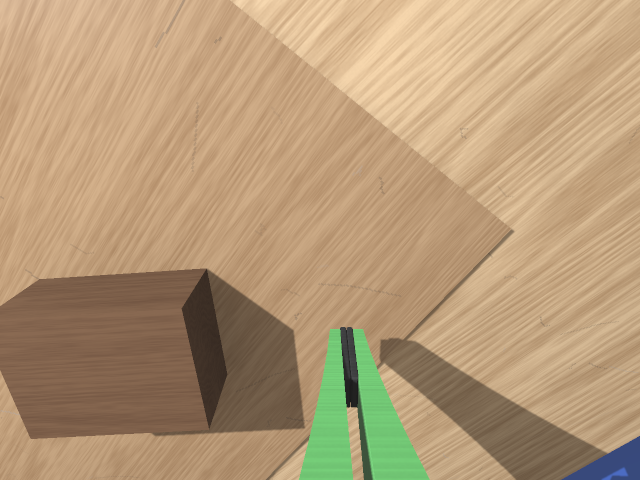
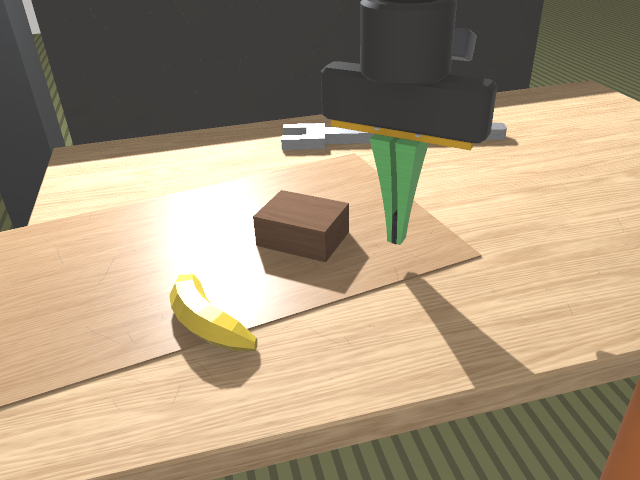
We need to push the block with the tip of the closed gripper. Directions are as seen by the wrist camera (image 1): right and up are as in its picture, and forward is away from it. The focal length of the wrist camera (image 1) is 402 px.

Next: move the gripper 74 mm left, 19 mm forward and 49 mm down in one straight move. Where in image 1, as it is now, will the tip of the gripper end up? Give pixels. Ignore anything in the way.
(177, 437)

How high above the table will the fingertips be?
20 mm

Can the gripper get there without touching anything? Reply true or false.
false
